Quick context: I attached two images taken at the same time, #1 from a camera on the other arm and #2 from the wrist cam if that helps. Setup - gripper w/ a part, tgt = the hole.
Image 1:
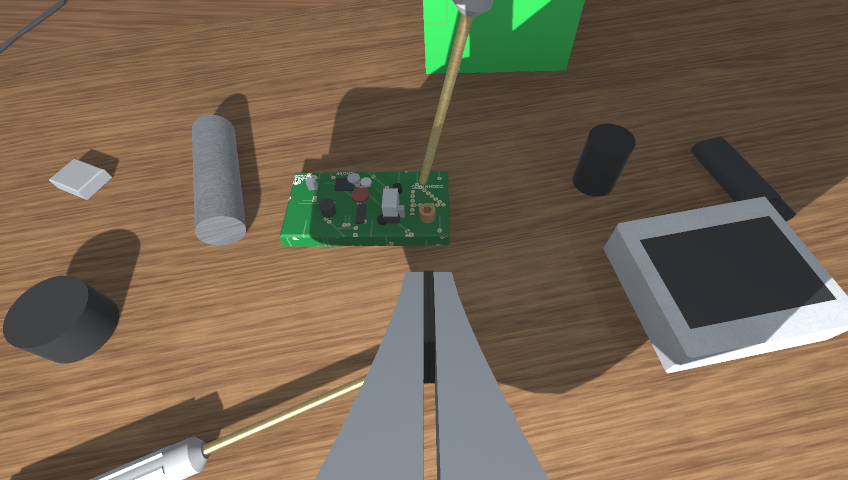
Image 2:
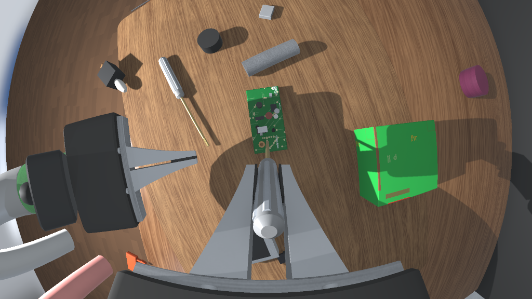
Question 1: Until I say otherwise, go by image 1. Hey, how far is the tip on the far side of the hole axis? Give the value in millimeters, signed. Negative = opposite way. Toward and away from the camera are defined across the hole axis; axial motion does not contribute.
6.5
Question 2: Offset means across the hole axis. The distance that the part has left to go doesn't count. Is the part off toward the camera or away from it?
away
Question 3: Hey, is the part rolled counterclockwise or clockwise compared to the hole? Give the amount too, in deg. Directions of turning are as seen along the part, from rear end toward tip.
Unclear from this view: somewhere between 36.0° clockwise and 1.0° counterclockwise. A closer look or another angle would help.
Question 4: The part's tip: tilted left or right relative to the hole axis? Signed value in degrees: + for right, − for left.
-12.6
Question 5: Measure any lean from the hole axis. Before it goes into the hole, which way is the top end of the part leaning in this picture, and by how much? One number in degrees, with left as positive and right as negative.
-12.6°
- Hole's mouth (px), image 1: (427, 209)
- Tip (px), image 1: (422, 182)
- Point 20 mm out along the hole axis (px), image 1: (425, 176)
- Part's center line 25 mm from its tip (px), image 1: (435, 134)
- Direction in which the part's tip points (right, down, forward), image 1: [-0.18, 0.54, 0.82]
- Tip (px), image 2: (267, 142)
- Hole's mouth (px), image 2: (261, 144)
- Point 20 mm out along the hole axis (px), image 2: (260, 144)
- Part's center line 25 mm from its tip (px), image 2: (267, 148)
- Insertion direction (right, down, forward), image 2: [0.04, -0.04, 1.00]
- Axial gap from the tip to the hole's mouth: 9.5 mm
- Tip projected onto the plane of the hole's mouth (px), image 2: (267, 142)
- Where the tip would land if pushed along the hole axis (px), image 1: (423, 197)
